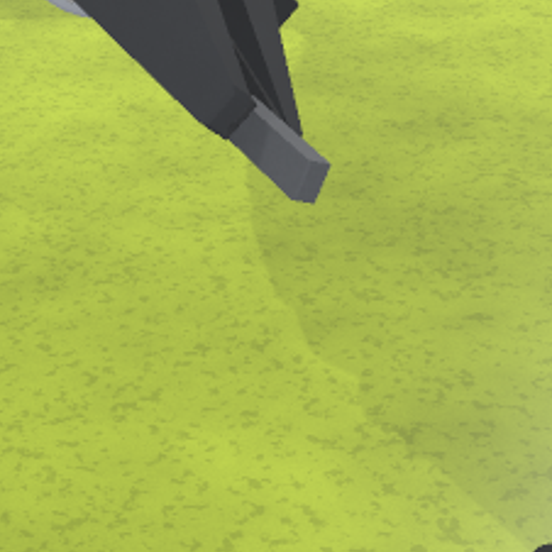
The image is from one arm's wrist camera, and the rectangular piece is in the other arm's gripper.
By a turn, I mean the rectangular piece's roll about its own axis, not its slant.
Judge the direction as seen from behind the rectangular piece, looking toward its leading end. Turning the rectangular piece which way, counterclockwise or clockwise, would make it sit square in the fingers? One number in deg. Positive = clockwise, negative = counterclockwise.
-19
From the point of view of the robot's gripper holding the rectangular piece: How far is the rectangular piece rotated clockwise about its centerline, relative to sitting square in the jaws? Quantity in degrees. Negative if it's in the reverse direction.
19
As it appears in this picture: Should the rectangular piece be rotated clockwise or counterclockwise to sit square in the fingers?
Clockwise
